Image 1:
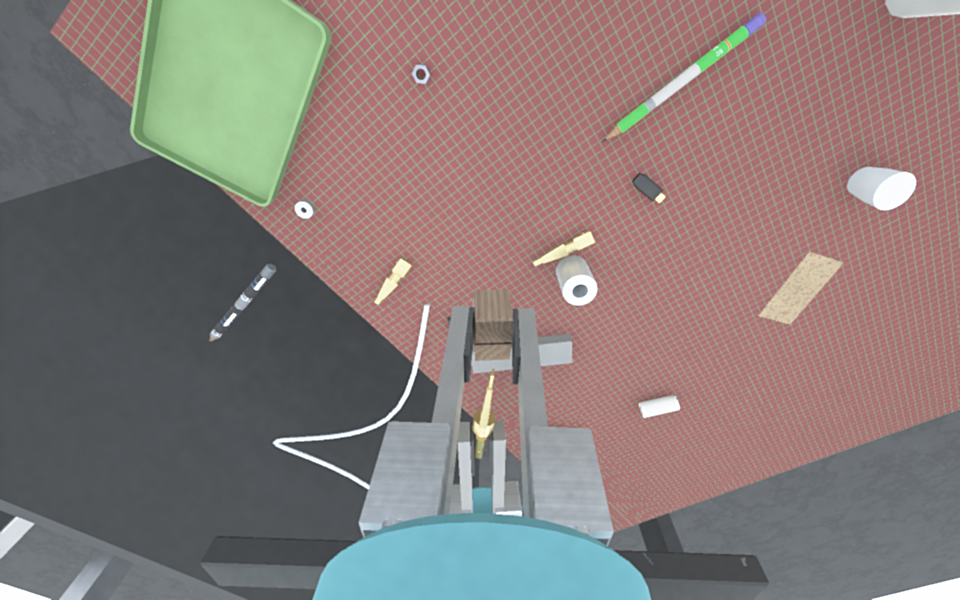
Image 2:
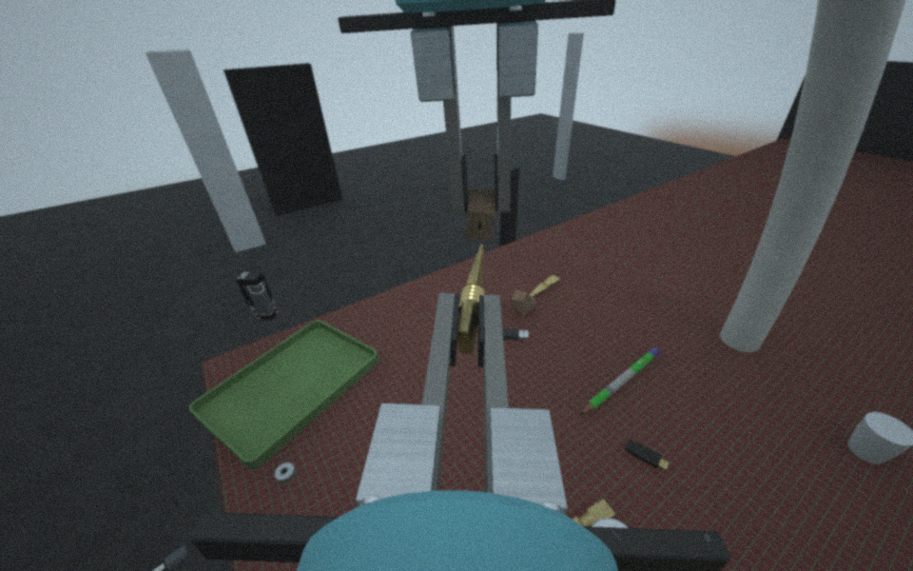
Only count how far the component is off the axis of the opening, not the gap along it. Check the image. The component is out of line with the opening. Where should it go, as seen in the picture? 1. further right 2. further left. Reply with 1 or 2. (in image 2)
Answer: 2

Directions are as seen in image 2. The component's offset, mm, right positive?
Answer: 1.7 mm

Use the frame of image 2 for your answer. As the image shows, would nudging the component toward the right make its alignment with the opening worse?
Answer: Yes

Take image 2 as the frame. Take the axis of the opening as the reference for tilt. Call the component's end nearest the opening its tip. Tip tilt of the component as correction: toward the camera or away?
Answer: As correction, the tip should be tilted 3° toward the camera.

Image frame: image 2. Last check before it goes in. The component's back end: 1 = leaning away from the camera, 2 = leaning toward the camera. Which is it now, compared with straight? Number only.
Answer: 2

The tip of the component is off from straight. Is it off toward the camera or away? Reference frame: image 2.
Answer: away

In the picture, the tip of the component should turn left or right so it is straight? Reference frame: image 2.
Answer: left
